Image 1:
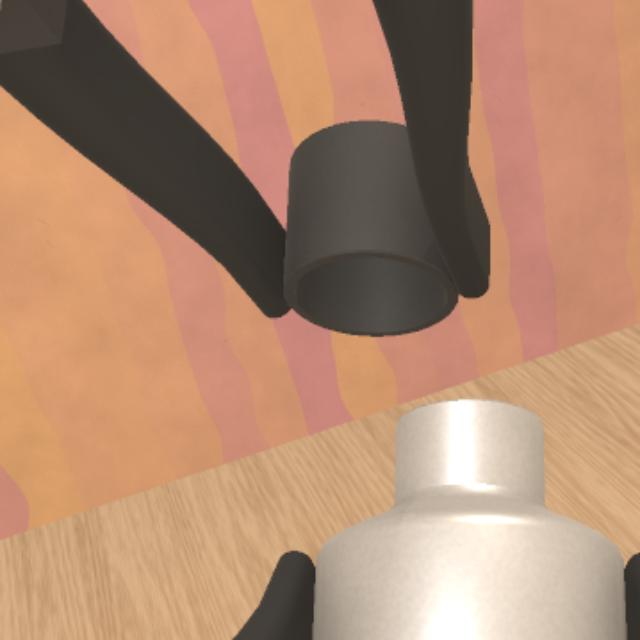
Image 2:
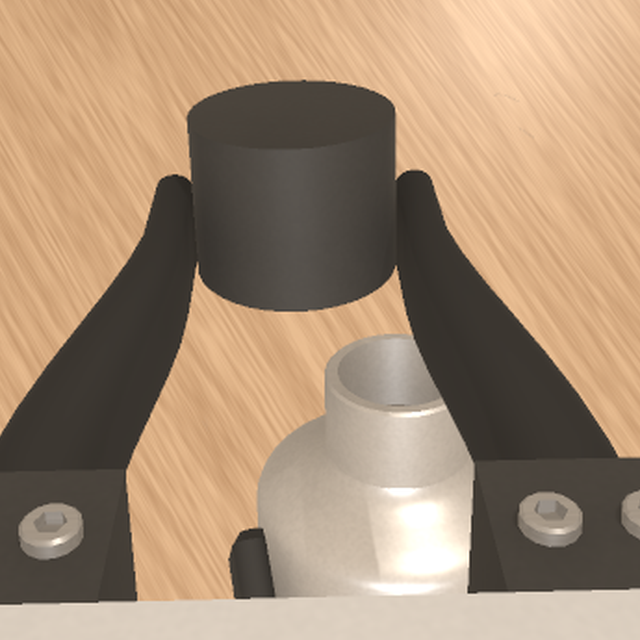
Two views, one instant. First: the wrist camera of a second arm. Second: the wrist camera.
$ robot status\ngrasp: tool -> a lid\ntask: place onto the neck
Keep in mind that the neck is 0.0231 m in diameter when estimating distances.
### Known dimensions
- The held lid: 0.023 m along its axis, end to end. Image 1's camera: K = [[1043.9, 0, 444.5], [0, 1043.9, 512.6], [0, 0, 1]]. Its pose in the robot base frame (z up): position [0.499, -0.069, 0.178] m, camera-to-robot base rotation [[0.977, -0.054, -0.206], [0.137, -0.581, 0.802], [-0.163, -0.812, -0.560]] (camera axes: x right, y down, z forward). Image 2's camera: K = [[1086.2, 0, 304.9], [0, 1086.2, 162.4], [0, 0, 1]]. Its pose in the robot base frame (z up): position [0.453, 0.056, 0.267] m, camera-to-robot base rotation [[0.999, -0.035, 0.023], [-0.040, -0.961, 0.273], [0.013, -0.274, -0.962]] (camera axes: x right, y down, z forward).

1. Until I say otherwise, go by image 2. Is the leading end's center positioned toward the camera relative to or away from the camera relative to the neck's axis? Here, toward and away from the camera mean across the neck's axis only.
Toward

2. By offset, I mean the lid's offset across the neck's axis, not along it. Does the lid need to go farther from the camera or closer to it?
Farther from the camera, by 5.7 mm.

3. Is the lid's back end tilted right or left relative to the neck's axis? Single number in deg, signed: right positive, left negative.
-1

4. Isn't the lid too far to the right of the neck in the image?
No

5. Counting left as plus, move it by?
-15.0 mm

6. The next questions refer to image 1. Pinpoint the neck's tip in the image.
(469, 426)

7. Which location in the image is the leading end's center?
(371, 297)

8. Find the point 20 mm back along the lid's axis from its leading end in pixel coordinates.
(373, 190)

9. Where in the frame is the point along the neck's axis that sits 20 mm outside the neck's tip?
(469, 311)

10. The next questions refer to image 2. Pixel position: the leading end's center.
(297, 263)

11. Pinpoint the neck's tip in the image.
(398, 370)

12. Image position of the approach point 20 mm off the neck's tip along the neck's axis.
(399, 255)

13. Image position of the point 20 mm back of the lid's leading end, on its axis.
(291, 133)

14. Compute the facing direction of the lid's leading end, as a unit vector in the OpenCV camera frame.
[0.03, 0.93, 0.37]

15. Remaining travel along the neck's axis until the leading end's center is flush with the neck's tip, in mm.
21.7 mm

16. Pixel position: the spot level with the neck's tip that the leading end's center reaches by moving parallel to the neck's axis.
(300, 391)

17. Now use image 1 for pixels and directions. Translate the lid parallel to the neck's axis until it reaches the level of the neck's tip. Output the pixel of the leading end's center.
(367, 422)

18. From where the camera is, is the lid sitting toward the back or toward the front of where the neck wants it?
front

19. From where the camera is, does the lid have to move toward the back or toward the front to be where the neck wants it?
back
